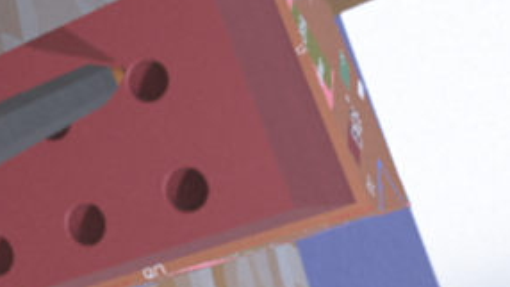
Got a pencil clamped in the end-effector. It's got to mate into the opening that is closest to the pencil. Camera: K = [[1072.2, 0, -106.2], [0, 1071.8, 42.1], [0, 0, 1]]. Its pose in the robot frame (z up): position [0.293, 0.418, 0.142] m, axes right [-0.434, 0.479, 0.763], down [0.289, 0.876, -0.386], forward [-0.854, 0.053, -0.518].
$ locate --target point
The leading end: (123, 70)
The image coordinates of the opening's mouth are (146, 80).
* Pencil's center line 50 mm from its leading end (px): (40, 112)
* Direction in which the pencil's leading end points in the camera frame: [0.46, -0.11, 0.88]
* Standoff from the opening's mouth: 0.004 m
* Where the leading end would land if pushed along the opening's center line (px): (132, 72)

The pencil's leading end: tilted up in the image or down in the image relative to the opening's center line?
Up

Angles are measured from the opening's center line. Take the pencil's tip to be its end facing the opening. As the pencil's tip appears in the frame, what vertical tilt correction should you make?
Tip tilted down

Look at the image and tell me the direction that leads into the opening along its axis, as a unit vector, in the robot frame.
[-0.91, 0.41, 0.00]

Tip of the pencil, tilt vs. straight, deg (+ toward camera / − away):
-11°

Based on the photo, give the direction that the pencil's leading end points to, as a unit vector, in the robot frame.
[-0.98, 0.17, -0.06]

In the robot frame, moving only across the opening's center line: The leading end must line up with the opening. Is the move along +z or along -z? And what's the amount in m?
+z, 0.002 m

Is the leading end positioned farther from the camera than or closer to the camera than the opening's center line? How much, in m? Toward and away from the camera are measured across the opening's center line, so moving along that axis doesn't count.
Farther, 0.003 m

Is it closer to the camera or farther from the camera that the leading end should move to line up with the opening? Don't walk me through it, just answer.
Closer
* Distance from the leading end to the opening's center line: 0.004 m
